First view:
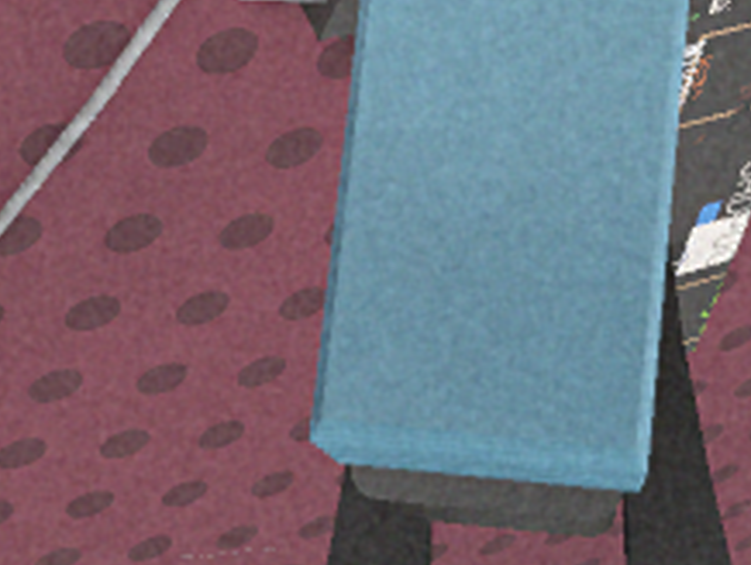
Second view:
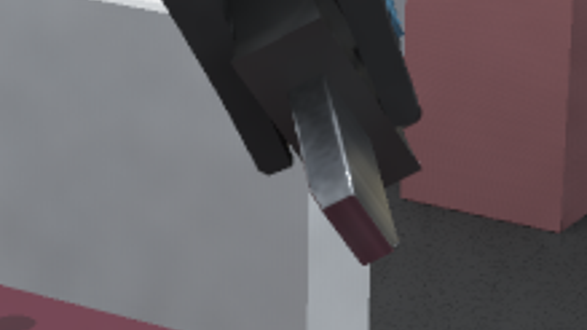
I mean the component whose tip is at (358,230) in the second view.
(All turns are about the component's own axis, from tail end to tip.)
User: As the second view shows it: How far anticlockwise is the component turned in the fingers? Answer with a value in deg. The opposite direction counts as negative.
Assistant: +7

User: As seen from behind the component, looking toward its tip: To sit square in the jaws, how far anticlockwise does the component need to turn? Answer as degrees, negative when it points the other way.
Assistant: +7

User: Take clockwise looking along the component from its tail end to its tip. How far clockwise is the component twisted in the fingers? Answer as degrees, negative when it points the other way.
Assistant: +7

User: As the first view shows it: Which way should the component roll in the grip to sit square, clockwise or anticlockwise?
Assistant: Anticlockwise

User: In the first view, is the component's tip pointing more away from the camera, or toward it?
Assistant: Away
